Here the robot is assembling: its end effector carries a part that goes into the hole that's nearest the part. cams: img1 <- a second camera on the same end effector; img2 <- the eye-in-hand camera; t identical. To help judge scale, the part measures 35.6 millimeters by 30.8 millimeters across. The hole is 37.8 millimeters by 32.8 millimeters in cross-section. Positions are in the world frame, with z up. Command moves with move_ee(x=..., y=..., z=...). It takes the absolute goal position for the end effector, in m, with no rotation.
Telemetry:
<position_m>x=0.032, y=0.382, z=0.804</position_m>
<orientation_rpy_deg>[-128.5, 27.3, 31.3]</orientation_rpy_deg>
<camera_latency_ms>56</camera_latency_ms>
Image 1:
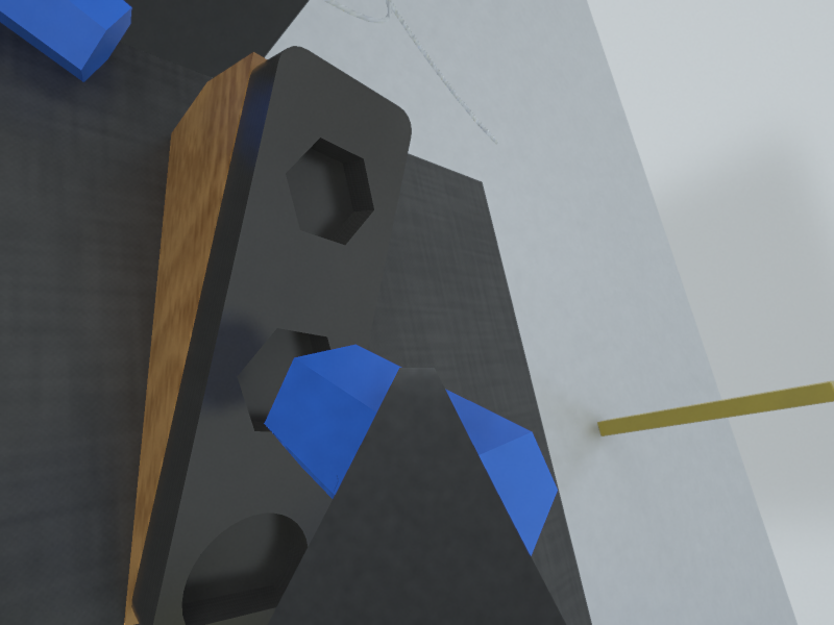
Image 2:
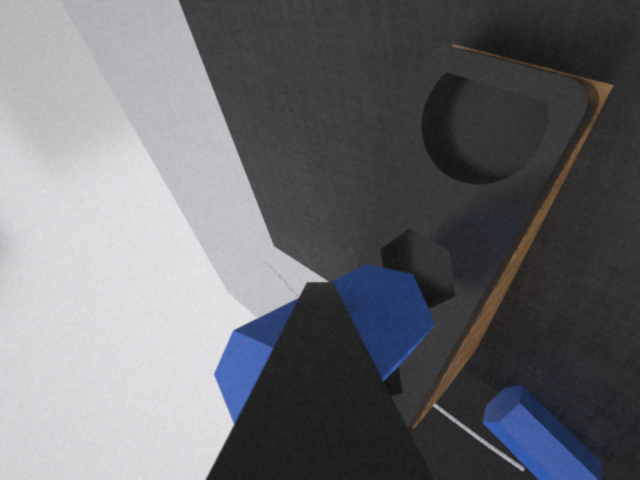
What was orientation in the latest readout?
[-128.5, 27.3, 31.3]
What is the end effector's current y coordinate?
0.382
